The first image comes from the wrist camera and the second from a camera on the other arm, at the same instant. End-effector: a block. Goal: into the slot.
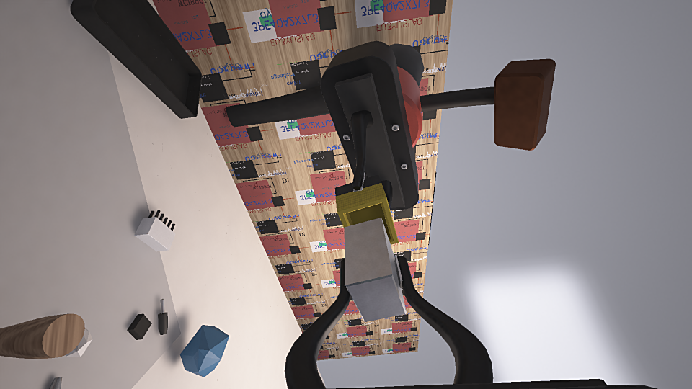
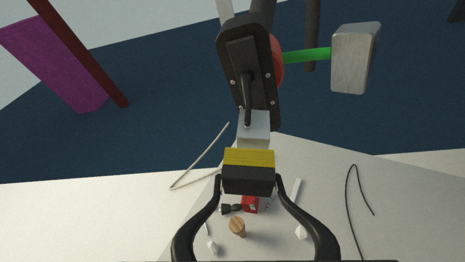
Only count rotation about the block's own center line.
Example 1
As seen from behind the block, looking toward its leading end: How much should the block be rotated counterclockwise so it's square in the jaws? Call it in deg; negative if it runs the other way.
-16

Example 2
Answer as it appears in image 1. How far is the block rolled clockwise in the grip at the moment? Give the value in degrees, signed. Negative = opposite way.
-16

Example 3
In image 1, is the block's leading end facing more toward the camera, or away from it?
Away
